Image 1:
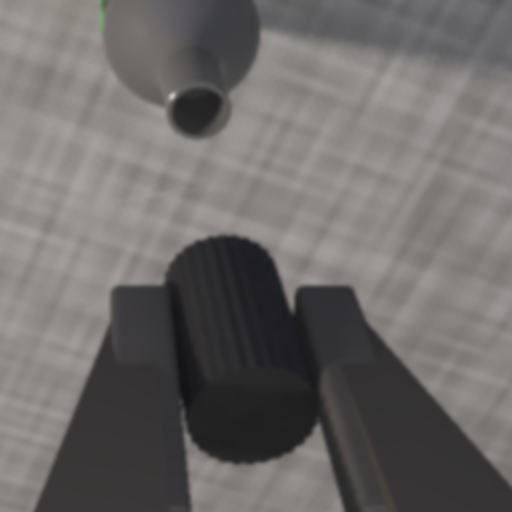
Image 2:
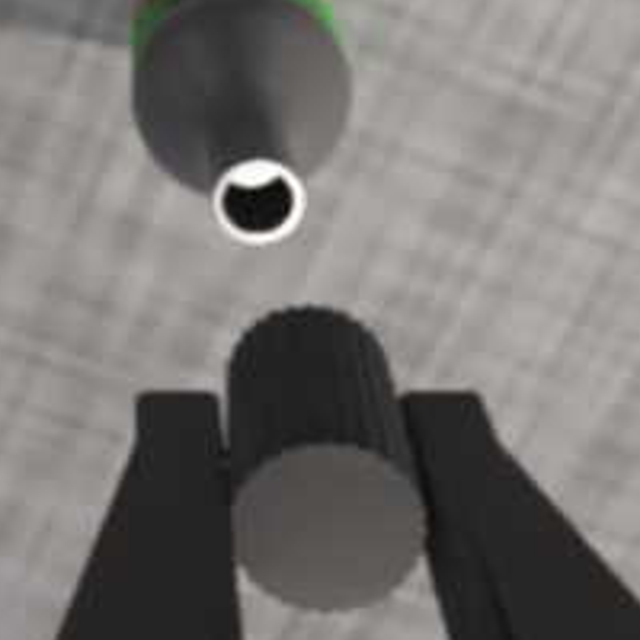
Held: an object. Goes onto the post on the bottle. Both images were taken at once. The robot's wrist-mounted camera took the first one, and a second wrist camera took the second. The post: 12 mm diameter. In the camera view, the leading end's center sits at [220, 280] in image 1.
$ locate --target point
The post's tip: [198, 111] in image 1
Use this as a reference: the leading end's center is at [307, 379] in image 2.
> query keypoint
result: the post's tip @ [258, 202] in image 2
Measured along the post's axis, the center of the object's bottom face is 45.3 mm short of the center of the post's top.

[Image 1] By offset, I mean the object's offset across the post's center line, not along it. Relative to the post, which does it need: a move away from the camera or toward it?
toward
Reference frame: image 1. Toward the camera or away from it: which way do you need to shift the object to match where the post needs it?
Toward
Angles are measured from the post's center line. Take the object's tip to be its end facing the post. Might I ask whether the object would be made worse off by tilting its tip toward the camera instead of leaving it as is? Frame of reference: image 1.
Yes
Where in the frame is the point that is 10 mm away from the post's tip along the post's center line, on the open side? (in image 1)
[205, 138]
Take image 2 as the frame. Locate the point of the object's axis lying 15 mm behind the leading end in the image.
[318, 465]
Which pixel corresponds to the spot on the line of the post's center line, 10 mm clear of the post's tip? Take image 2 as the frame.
[263, 238]
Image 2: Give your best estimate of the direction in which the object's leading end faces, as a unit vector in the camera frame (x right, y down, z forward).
[0.06, -0.27, 0.96]
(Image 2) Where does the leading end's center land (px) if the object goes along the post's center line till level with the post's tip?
[271, 179]
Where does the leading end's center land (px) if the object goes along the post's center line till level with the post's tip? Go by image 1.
[189, 127]
